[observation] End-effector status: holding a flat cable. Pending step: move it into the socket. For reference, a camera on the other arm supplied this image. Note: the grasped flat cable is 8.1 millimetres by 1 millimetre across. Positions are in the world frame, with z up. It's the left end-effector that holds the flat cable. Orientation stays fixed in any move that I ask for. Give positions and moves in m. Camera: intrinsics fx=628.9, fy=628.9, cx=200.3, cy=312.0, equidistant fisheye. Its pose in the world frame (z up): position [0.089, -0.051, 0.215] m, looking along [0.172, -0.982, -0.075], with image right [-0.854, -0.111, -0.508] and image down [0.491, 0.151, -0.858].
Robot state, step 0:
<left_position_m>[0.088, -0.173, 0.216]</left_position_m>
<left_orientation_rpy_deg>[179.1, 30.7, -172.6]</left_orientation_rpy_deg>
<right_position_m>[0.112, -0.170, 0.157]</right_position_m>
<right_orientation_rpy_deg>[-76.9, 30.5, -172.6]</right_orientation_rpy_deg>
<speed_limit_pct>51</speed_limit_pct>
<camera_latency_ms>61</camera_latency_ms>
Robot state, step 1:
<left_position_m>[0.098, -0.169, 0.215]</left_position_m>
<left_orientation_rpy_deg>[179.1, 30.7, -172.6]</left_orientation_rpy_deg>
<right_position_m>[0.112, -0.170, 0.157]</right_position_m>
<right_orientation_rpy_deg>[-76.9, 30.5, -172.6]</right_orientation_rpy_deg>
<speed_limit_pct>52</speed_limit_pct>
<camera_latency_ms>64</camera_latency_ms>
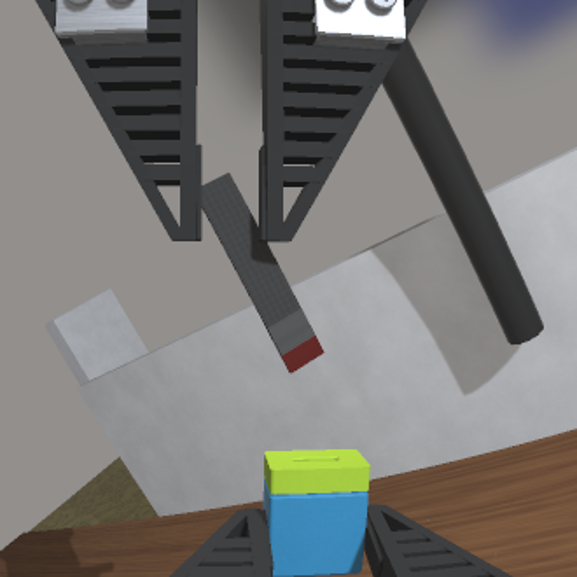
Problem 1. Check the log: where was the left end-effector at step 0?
[0.088, -0.173, 0.216]
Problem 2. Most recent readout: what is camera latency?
64 ms
